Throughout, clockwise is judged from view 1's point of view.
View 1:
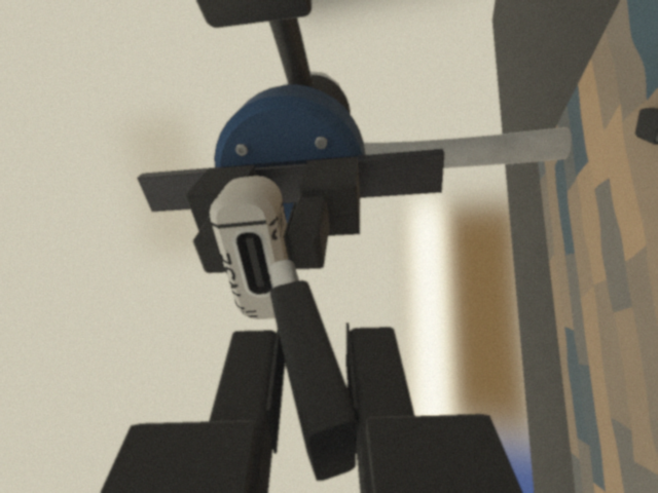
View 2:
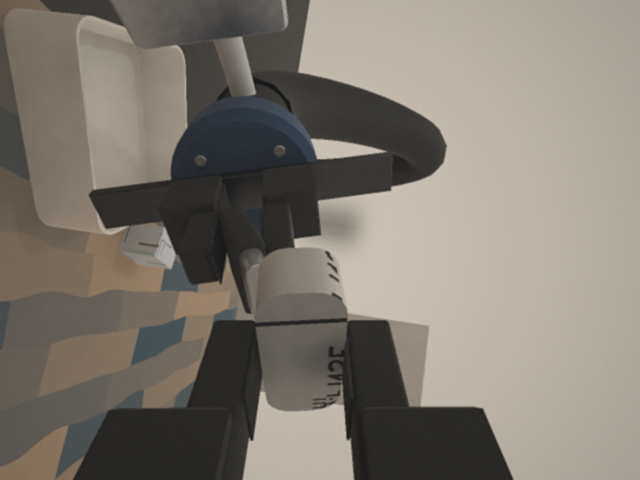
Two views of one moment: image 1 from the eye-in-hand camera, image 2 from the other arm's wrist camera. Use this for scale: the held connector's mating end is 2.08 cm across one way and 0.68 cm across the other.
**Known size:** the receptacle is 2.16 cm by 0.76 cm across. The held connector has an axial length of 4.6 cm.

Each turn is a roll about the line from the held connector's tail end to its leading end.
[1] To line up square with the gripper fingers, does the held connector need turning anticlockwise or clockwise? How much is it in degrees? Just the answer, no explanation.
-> 2° clockwise
